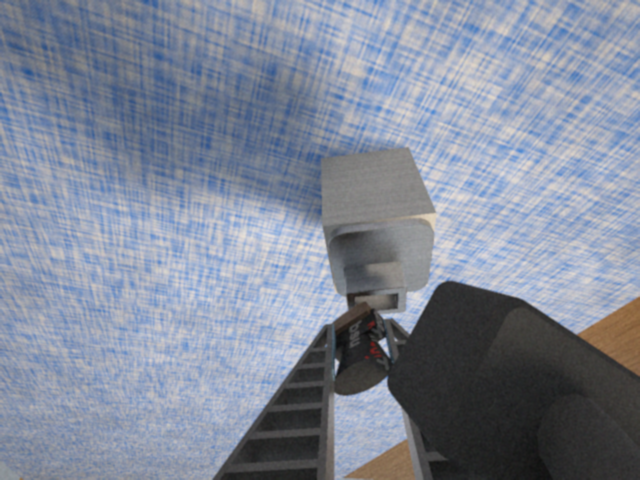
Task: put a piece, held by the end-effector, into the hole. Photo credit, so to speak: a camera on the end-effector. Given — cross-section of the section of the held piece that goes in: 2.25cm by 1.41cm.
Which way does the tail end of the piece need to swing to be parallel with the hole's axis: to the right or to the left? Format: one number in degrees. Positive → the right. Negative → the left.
-1
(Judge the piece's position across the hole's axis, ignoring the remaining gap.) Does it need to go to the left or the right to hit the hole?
right
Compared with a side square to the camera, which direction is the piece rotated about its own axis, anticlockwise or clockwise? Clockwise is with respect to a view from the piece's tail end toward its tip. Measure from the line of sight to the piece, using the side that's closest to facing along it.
Anticlockwise
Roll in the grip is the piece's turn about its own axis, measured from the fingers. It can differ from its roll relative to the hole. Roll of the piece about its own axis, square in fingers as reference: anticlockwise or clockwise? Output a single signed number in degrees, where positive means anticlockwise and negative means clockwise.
32
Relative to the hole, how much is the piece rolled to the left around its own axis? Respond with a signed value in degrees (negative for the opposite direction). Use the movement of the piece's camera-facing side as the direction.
31
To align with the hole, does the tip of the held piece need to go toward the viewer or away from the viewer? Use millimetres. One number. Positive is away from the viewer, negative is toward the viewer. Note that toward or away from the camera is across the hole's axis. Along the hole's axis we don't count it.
-3.1
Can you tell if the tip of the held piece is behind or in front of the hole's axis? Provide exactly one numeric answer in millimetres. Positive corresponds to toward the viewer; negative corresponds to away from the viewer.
-3.1
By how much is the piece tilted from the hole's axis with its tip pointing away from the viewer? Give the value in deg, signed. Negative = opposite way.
20
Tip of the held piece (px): (355,313)
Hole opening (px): (376,303)
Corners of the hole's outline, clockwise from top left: (354,297), (398,293), (398,308), (356,312)
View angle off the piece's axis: 37°
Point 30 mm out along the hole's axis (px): (385,357)
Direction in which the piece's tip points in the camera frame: [0.01, -0.39, 0.92]
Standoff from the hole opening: 2.7 mm
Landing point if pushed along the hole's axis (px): (354,309)
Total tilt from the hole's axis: 20°
